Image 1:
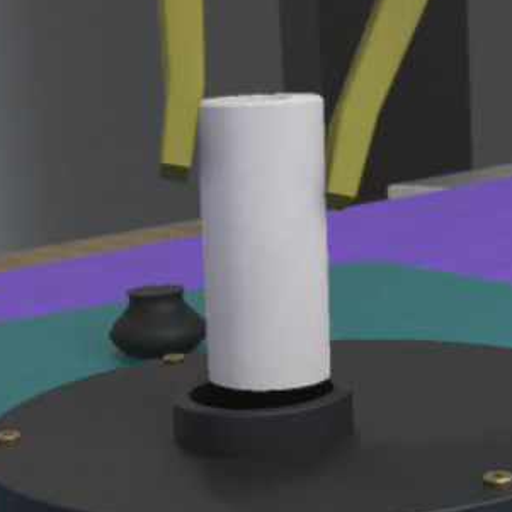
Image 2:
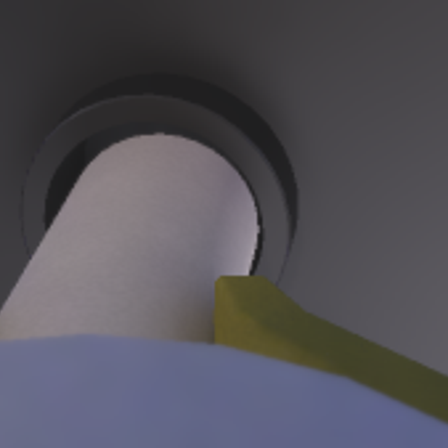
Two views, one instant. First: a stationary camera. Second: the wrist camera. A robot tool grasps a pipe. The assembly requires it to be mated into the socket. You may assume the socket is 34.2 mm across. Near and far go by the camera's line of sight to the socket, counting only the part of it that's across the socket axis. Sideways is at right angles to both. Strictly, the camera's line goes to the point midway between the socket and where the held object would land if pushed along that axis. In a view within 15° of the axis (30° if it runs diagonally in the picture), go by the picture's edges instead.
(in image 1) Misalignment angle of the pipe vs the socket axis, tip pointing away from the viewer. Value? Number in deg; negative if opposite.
0

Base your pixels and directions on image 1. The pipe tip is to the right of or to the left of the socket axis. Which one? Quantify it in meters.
0.0022 m right

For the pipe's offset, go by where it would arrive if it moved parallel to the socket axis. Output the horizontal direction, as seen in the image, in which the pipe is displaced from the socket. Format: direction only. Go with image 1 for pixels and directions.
right

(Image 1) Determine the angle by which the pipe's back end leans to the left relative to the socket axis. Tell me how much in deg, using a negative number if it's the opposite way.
-2

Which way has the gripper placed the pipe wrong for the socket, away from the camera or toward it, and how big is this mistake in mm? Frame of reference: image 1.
Away from the camera, 2.3 mm.

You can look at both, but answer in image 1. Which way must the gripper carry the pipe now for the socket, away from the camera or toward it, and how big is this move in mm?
Toward the camera, 2.3 mm.
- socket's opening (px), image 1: (261, 390)
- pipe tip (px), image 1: (269, 374)
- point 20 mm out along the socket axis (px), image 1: (255, 306)
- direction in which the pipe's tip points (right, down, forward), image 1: [0.05, 0.97, 0.23]
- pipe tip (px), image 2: (162, 224)
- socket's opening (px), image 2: (151, 228)
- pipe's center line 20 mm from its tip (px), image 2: (137, 283)
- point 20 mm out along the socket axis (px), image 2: (122, 285)
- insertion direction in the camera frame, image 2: [0.25, -0.47, 0.85]
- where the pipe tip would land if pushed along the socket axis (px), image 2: (166, 216)
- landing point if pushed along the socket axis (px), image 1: (270, 387)

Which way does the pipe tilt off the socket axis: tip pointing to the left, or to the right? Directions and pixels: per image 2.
left
